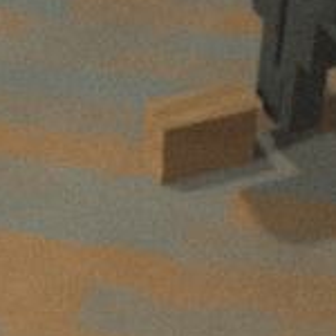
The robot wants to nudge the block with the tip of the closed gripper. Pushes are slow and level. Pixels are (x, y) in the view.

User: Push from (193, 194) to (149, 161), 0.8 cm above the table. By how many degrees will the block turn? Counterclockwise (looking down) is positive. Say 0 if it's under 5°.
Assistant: -44
